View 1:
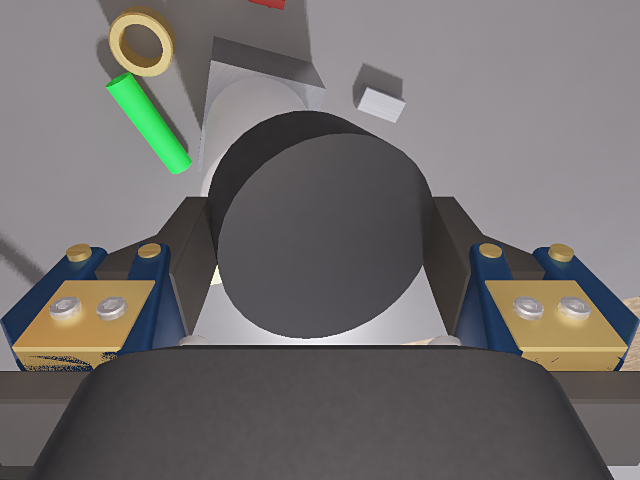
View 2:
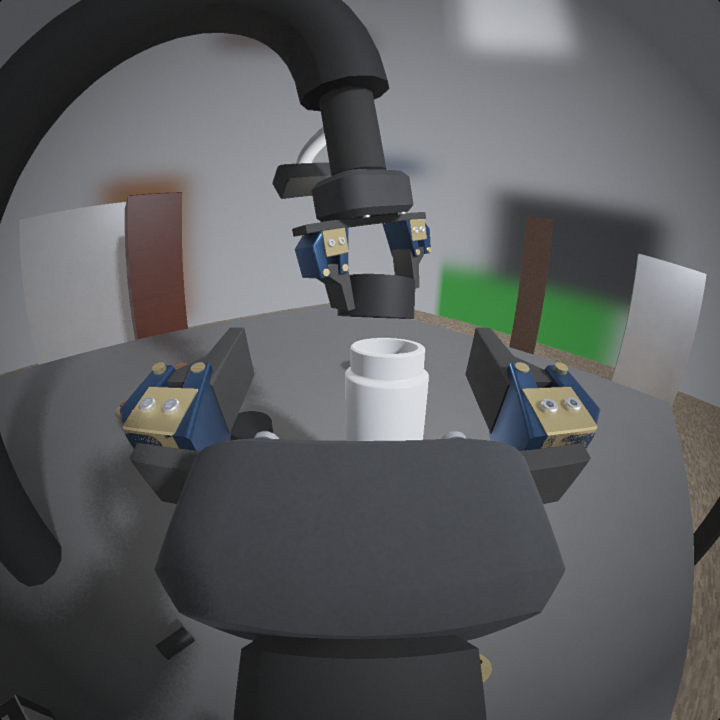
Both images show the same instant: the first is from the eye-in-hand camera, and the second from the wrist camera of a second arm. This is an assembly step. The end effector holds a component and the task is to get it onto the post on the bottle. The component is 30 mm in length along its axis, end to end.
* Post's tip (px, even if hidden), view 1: (281, 231)
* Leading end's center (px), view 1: (302, 205)
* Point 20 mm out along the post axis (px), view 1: (288, 263)
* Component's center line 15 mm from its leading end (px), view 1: (317, 225)
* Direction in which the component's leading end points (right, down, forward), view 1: [-0.32, -0.45, 0.84]
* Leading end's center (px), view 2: (375, 317)
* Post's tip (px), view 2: (387, 345)
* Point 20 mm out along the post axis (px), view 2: (388, 318)
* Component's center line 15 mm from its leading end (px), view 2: (376, 298)
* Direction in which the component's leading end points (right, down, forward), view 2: [-0.04, 0.99, 0.12]
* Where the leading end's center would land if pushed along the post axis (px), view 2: (375, 339)
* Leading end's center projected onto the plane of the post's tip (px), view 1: (294, 181)
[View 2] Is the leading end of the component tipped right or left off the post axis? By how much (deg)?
1.0 deg left
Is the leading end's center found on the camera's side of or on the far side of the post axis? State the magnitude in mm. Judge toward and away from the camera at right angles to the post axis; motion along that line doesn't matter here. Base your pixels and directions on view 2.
19.6 mm to the far side
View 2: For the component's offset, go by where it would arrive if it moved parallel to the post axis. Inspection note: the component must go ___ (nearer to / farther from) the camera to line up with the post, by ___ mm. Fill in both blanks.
Nearer to, 19.6 mm
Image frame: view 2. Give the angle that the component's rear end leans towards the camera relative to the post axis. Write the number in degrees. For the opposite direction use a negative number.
-9.8
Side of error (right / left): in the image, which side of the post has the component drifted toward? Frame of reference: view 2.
Left
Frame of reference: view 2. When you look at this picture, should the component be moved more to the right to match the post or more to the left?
right
